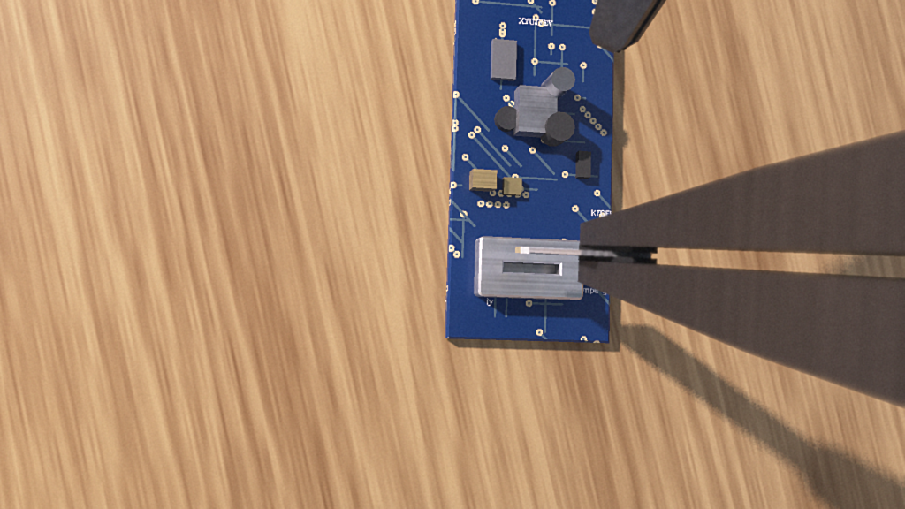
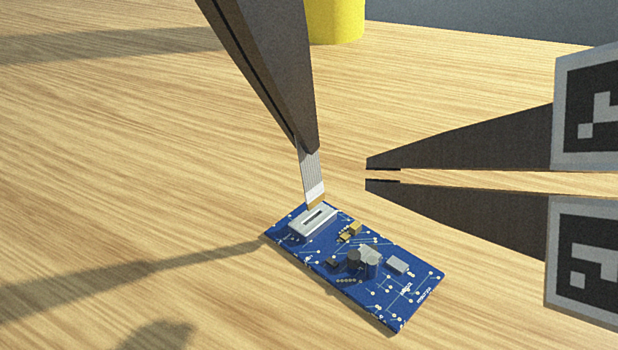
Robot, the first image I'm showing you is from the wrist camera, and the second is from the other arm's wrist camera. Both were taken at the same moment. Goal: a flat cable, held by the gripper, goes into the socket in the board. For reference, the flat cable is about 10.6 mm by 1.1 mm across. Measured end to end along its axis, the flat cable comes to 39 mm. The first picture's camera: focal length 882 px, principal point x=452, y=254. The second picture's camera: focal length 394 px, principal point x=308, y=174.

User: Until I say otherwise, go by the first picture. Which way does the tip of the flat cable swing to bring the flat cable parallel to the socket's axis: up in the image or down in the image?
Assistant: Down
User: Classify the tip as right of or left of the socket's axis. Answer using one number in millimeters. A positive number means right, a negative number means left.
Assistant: -0.3
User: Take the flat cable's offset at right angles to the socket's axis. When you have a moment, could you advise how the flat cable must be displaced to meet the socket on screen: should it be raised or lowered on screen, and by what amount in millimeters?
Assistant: Lowered, 2.7 mm
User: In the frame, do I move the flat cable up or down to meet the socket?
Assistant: down
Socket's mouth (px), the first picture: x=532, y=268
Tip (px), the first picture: x=543, y=250
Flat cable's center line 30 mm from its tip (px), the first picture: x=595, y=253
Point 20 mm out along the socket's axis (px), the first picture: x=560, y=261
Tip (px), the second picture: x=316, y=204
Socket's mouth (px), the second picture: x=312, y=217
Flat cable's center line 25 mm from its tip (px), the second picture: x=308, y=157
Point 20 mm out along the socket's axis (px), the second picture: x=309, y=184
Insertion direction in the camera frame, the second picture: [0.06, 0.77, 0.63]
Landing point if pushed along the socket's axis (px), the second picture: x=317, y=219
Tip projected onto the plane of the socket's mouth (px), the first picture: x=530, y=254
